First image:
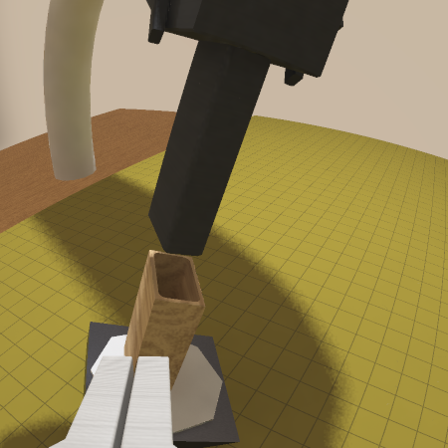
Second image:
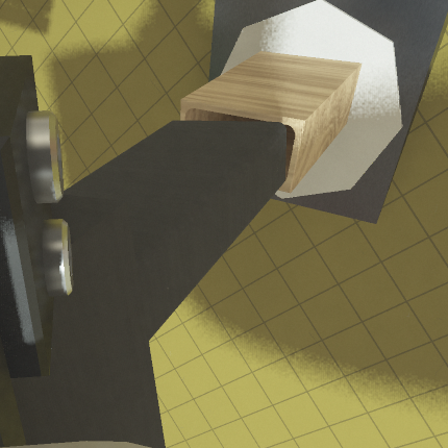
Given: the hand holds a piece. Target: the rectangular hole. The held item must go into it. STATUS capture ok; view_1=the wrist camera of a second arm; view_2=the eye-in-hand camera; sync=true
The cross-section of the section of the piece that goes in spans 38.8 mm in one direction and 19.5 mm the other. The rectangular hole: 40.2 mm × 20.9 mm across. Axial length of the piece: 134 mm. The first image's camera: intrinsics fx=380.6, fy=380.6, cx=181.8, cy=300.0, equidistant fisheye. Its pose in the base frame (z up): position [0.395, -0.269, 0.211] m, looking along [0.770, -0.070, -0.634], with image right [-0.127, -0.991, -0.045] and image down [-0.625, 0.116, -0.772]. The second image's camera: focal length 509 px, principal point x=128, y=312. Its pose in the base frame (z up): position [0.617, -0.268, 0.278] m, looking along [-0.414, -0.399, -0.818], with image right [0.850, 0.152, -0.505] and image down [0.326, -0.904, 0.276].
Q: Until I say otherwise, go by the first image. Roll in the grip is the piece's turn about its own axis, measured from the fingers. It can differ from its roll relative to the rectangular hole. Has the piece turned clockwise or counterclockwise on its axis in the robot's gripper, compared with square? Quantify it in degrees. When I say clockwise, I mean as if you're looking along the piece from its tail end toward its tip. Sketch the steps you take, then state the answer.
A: Across its tip, its midline runs from x=156, y=233 to x=188, y=236
Square in the fingers, that would run from x=156, y=231 to x=189, y=237
So it's rolled about 9° counterclockwise
Answer: 9° counterclockwise
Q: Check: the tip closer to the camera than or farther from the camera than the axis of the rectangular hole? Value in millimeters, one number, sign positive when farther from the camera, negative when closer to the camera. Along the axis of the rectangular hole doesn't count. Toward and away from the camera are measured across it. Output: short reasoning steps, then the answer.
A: The first image: tip at x=173, y=234, rectangular hole at x=175, y=275
The second image: tip at x=226, y=151, rectangular hole at x=235, y=146
Let g be the gap along the axis, d the offset away from the first image's camera, and s the offset to the right in the first image
s ≈ -7.4 mm
In the first image it looks 18.9 mm out along the axis: 0.85 g + 0.53 d + 0.01 s = 18.9
In the second image it looks -0.6 mm across the axis (down is positive): 0.9 d + 0.44 s = -0.6
Solving: g = 20.5 mm, d = 3.0 mm
Answer: +3.0
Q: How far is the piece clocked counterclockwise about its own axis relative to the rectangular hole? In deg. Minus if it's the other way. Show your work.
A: Across its tip, its midline runs from x=156, y=233 to x=188, y=236
Matched to the rectangular hole, that would run from x=156, y=231 to x=189, y=237
So it's rolled about 9° counterclockwise
Answer: +9
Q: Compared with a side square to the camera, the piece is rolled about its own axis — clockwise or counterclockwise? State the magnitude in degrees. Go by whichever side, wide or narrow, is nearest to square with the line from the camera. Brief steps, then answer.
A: Across its tip, its midline runs from x=156, y=233 to x=188, y=236
Square to the camera, that would run from x=156, y=229 to x=189, y=239
So it's rolled about 23° counterclockwise
Answer: 23° counterclockwise
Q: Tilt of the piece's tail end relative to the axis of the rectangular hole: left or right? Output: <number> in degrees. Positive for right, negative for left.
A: 0
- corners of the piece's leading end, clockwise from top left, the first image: x=149, y=216, x=179, y=219, x=200, y=256, x=165, y=253
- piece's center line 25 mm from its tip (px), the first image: x=187, y=189
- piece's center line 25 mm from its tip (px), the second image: x=190, y=181
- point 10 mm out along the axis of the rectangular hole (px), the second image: x=223, y=156
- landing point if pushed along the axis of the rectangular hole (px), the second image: x=250, y=130
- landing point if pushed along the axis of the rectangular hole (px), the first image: x=162, y=268
